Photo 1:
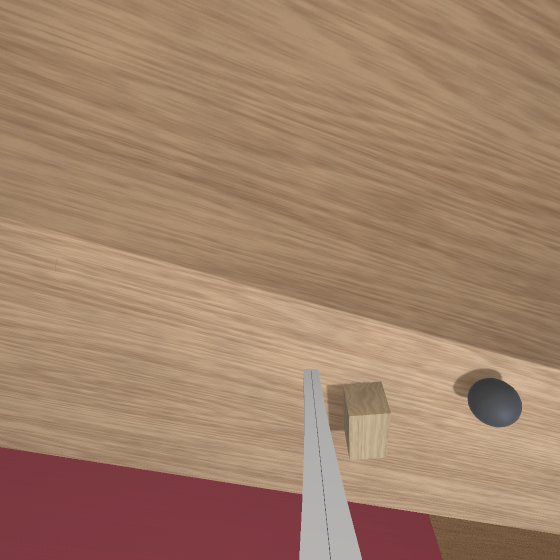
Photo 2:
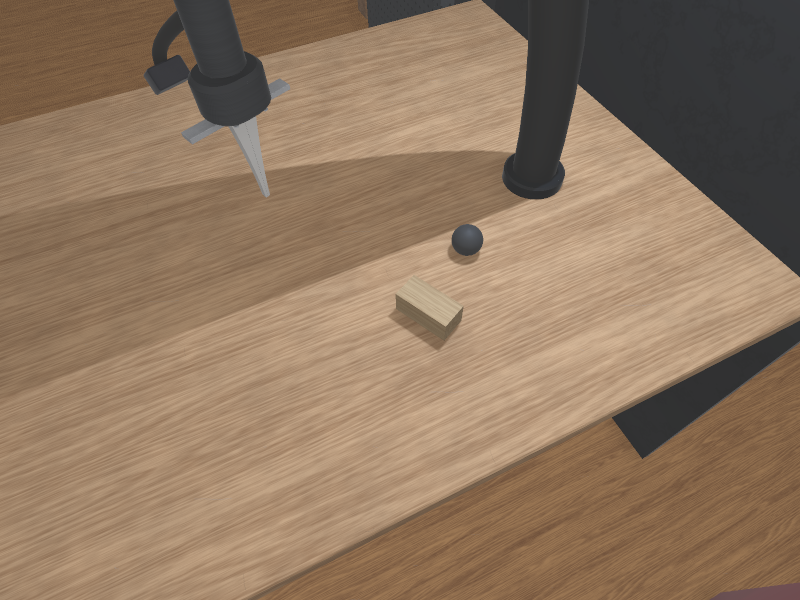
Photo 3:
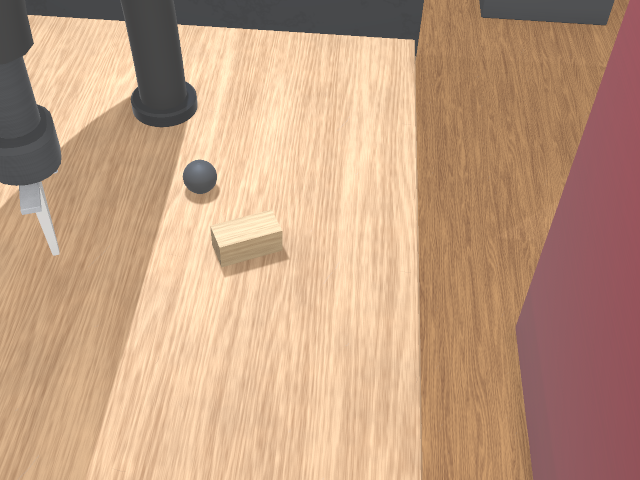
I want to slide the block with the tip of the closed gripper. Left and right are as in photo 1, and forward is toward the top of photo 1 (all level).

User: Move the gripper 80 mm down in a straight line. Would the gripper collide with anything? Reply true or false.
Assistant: false
